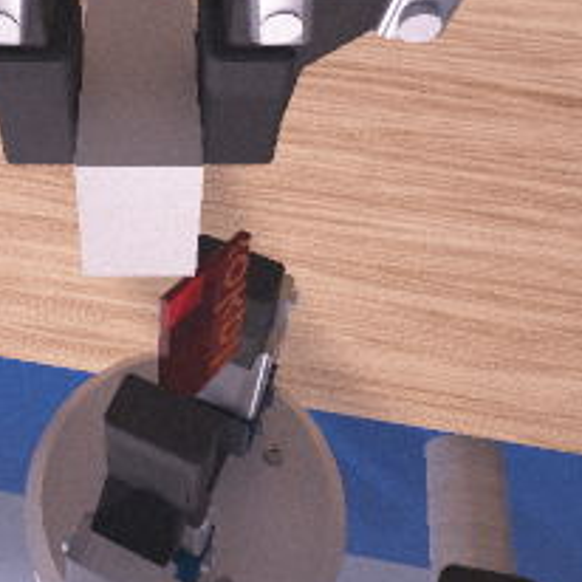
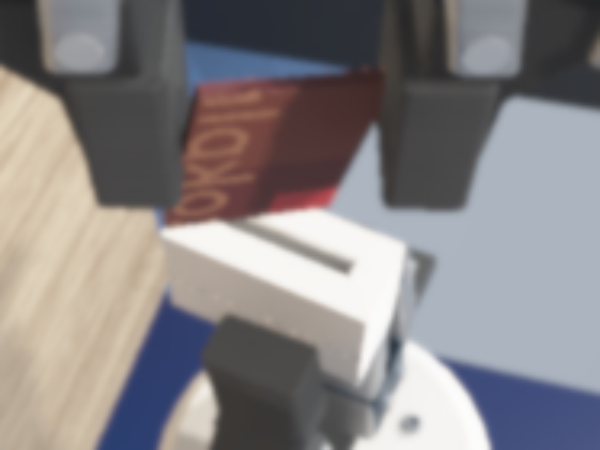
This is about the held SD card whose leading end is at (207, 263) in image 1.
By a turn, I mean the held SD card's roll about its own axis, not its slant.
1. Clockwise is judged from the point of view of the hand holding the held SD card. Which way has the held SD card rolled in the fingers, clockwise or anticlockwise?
anticlockwise

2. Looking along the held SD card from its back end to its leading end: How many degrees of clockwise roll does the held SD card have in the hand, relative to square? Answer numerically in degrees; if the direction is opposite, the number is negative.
-15
